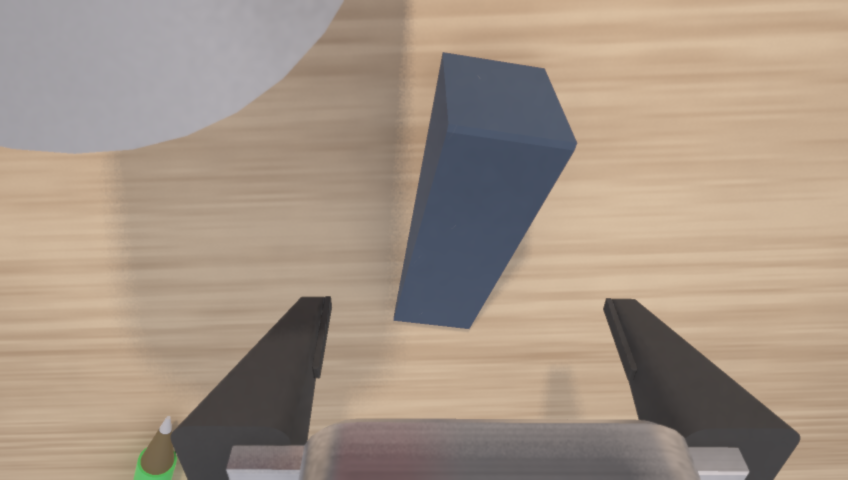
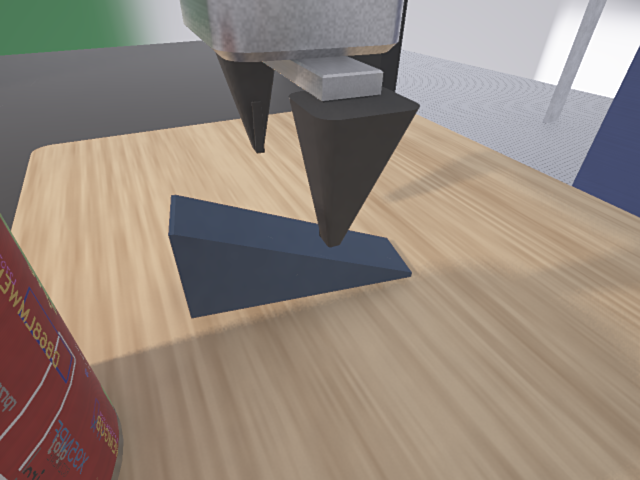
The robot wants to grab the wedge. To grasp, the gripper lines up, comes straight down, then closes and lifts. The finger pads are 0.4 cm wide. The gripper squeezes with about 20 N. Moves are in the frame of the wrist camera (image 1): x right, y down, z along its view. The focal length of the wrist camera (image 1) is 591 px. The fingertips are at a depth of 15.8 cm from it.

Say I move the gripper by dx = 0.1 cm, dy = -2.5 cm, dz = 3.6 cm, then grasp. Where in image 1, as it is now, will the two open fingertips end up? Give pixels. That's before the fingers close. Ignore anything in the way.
[350, 212] and [572, 214]

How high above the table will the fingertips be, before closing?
0.8 cm

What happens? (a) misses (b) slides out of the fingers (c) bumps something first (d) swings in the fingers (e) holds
e

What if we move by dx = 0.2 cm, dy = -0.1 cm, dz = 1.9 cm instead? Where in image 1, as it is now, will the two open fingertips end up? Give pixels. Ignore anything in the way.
[347, 290] and [590, 292]

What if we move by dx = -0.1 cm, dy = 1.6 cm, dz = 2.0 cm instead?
[338, 348] and [580, 349]

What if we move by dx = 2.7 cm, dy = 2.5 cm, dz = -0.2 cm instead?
[434, 395] and [708, 397]

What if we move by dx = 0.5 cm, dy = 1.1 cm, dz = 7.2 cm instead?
[373, 309] and [560, 311]

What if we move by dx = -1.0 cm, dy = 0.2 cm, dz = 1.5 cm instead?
[305, 300] and [553, 302]

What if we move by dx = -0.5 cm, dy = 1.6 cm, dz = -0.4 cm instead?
[308, 362] and [588, 364]
